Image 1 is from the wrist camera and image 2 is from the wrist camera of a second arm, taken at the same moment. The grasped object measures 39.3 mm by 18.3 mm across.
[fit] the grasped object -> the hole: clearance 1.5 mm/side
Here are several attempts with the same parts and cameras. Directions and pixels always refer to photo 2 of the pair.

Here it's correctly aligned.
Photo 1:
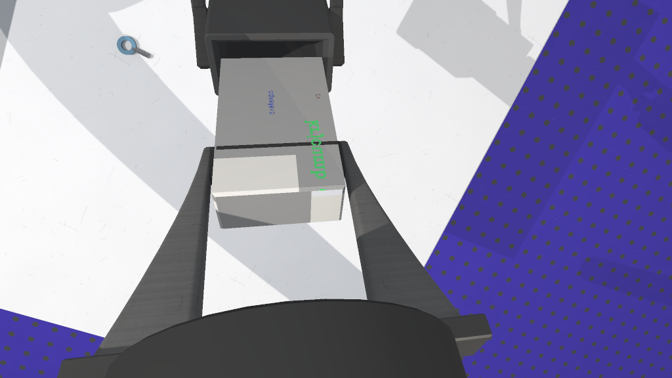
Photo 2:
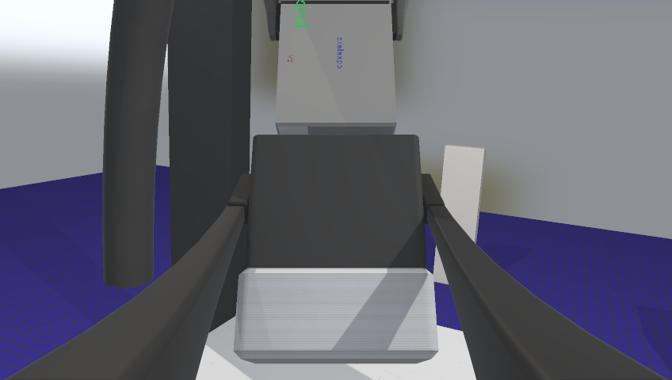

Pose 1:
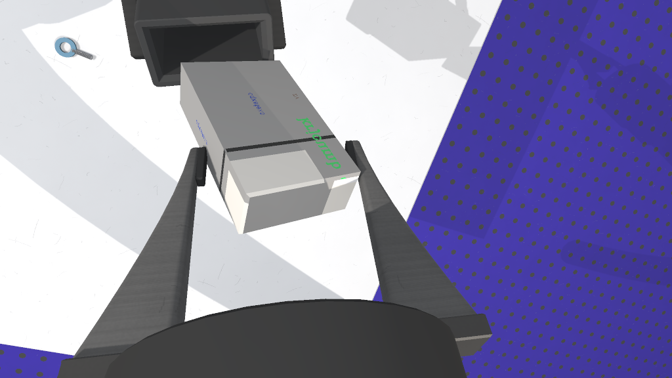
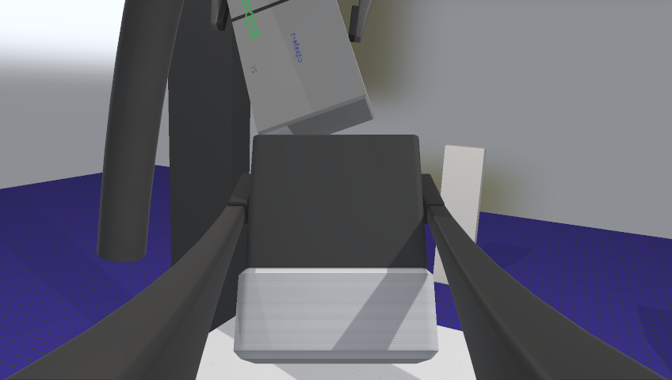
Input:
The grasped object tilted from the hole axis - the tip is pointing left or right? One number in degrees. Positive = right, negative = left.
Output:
15
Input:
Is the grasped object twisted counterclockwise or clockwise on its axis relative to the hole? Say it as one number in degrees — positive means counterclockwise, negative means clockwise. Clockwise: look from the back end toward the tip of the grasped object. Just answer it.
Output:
-13
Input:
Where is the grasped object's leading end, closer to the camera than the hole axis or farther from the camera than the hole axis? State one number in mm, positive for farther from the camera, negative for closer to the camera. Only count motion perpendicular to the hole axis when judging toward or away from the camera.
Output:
5.0
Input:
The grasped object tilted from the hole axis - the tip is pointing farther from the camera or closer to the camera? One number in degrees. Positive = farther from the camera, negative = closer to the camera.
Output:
0
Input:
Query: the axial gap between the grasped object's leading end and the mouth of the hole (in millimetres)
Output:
13.2 mm

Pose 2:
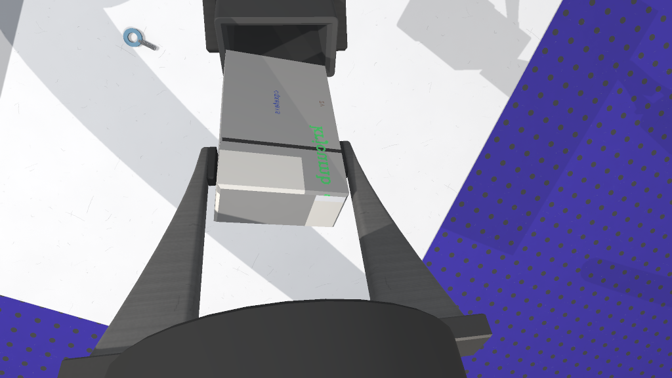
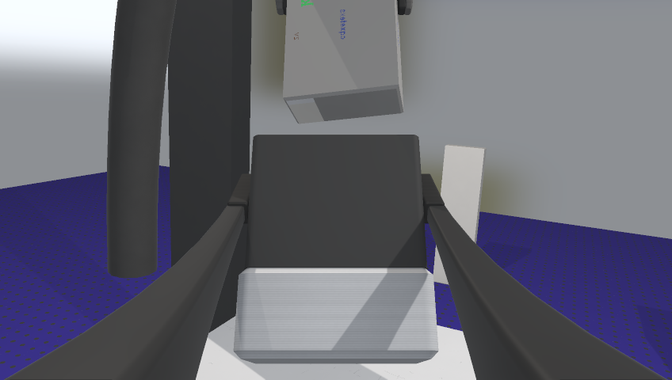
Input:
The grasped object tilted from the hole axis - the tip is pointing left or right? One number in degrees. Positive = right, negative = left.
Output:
0
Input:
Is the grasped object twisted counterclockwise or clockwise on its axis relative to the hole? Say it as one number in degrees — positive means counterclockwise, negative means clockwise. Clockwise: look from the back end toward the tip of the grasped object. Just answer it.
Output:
-12
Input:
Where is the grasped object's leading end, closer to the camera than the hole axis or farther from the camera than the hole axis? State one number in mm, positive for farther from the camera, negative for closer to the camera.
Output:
0.2
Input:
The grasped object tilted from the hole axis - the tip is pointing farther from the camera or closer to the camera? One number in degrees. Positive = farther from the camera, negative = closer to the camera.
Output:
0
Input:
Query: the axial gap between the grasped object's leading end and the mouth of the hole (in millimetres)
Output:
18.3 mm

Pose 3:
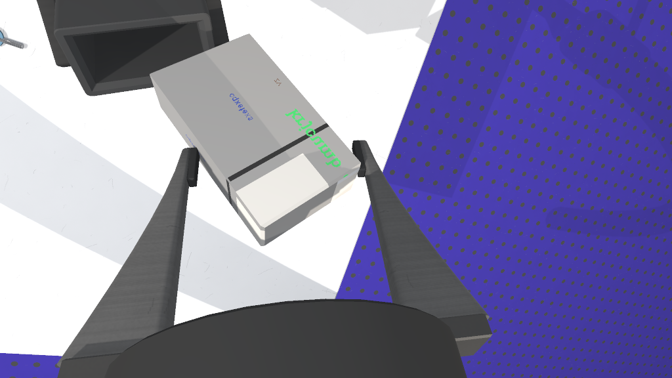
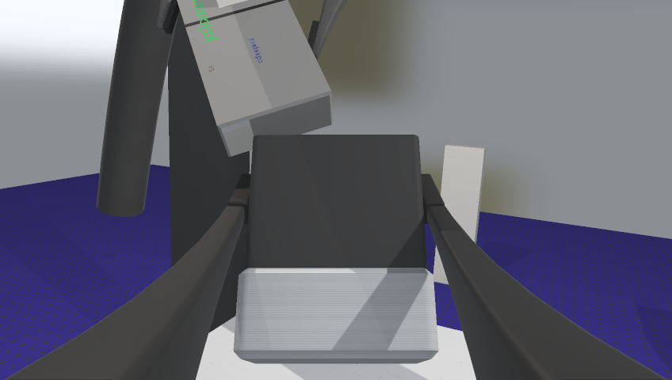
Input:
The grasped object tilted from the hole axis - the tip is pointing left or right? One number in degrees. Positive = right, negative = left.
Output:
20
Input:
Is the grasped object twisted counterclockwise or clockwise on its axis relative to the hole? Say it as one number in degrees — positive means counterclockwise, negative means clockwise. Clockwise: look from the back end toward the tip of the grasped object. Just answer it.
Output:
0
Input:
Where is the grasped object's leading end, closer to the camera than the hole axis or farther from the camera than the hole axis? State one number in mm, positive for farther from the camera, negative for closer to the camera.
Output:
1.5
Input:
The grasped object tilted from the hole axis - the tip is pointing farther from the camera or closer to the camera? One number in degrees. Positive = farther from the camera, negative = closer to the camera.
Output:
-10
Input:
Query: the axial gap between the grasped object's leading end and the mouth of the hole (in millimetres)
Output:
10.9 mm
